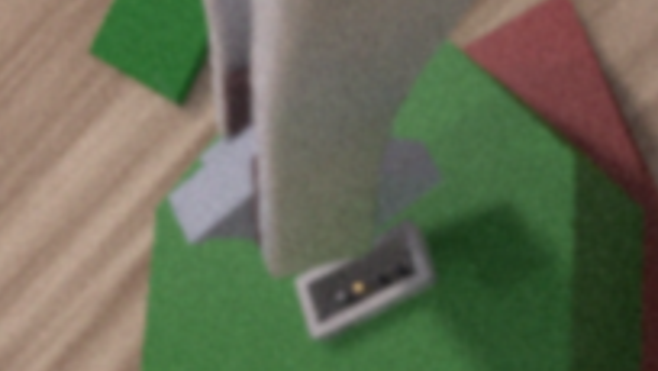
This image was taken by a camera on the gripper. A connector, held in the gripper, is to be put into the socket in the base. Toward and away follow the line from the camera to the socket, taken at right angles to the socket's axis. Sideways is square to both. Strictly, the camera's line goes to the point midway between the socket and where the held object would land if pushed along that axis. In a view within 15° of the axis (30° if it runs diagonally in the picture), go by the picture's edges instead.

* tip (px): x=392, y=193
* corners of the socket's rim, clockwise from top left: x=305, y=283, x=403, y=231, x=417, y=273, x=318, y=325
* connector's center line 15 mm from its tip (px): x=311, y=186
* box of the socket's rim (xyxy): [305, 231, 417, 325]
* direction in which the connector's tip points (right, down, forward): [0.60, 0.01, 0.80]
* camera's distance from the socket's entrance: 18.6 cm
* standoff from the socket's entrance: 3.4 mm
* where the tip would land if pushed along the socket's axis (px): x=406, y=201
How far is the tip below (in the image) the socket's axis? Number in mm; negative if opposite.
-10.0
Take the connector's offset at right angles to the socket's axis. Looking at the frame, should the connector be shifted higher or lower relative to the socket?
Lower
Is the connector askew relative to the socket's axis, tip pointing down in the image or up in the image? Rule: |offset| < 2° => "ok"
up
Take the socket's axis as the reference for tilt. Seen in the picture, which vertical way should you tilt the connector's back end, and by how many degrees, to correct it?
Up, 14°
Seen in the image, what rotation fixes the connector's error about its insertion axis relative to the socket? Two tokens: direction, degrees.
clockwise 4
